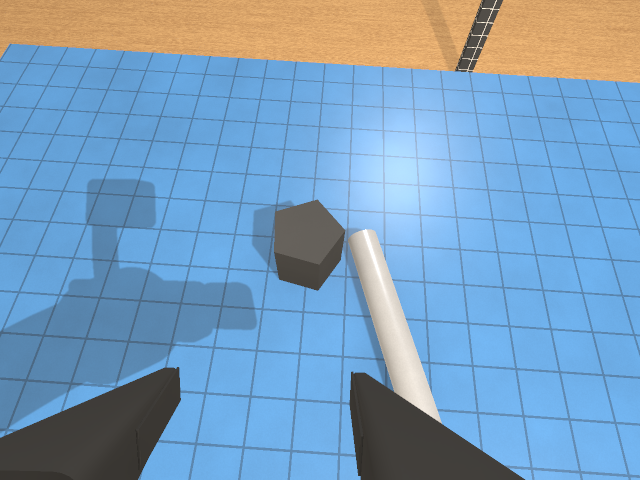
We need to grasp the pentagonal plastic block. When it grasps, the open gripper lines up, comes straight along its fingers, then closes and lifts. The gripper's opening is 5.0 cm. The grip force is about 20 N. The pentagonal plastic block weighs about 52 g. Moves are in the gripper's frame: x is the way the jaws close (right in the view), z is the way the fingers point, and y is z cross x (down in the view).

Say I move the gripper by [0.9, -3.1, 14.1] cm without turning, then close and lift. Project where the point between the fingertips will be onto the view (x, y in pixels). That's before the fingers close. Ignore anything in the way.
[310, 211]

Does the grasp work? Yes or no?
No

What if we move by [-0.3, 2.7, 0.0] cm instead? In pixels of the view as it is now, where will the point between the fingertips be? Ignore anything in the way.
[254, 465]

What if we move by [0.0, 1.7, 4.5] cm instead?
[279, 360]

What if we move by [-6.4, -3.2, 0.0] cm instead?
[31, 274]

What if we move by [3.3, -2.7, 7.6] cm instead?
[357, 243]

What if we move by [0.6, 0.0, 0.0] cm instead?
[285, 386]

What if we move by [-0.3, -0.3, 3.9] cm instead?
[271, 321]

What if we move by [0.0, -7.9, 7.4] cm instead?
[287, 124]
